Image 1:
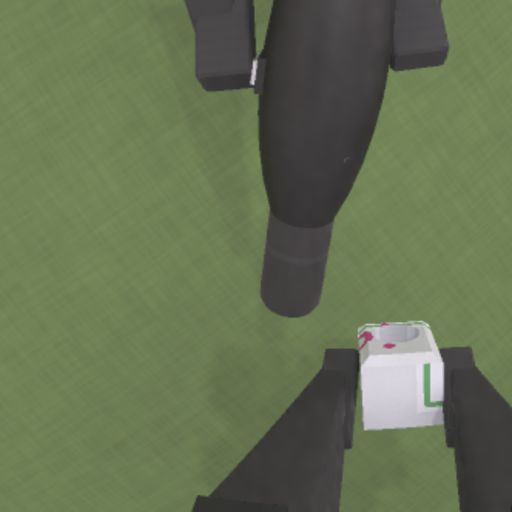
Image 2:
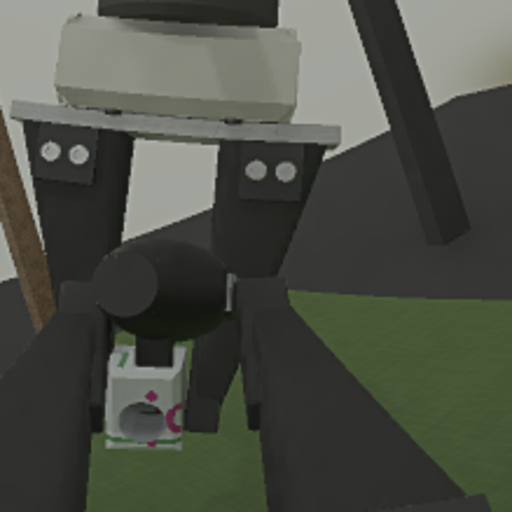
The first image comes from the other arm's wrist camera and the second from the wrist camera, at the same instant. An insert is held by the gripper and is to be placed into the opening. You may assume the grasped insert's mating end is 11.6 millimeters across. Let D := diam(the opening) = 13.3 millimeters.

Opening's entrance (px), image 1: (396, 333)
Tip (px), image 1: (289, 301)
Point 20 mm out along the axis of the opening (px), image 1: (394, 267)
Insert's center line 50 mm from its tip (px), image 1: (326, 59)
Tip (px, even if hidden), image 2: (227, 297)
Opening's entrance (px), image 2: (142, 422)
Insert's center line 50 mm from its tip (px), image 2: (169, 290)
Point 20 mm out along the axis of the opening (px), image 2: (132, 451)
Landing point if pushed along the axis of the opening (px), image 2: (231, 268)
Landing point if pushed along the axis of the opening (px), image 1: (298, 422)
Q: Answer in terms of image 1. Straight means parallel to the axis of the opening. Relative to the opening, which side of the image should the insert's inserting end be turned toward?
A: Right
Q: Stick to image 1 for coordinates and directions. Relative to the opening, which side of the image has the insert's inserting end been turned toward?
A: Left
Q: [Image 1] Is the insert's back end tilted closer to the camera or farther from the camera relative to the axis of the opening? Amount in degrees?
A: Closer, 18°
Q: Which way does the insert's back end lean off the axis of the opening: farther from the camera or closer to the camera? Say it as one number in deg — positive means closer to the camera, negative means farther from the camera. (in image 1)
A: 18
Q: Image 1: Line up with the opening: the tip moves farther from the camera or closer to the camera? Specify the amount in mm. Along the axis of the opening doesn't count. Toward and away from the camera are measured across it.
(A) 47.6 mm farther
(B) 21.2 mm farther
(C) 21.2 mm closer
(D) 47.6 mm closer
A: A
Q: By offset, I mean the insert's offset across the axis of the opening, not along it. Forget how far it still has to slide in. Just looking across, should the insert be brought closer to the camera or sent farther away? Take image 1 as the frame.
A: farther away
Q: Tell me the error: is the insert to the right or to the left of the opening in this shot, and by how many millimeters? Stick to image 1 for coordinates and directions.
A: To the left, 23.8 millimeters
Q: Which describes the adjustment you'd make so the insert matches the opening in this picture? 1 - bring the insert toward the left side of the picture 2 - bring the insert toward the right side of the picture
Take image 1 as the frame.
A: 2
